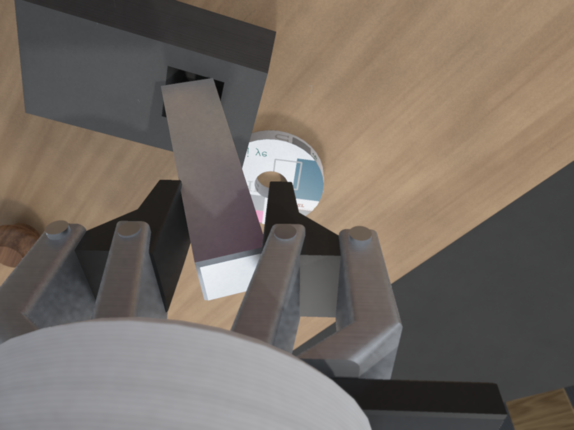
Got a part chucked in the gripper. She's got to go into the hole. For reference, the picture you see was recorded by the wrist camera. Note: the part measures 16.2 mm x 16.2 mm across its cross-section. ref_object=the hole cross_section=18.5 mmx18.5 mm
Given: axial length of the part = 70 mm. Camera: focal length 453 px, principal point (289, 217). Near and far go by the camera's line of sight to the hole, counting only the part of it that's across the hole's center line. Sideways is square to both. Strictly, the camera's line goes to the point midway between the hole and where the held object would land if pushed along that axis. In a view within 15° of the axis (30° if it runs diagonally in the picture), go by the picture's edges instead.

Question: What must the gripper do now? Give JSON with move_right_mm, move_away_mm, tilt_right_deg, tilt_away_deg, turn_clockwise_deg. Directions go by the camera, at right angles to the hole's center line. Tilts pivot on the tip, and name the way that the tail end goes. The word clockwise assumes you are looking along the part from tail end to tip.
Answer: {"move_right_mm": 0.1, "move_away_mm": 1.1, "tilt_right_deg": -22, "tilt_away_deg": 0, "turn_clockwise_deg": 17}

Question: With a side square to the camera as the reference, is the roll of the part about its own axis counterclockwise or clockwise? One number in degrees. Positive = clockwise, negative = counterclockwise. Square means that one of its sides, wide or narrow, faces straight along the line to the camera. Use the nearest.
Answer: 3
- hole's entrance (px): (192, 99)
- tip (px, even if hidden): (190, 101)
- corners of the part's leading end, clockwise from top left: (164, 86), (209, 79), (215, 116), (172, 123)
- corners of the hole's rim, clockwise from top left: (167, 65), (224, 82), (214, 130), (161, 116)
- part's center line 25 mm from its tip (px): (203, 151)
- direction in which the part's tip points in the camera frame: [-0.28, -0.74, 0.61]
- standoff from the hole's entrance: 4 mm
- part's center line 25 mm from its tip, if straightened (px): (172, 140)
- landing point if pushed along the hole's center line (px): (193, 96)
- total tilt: 22°
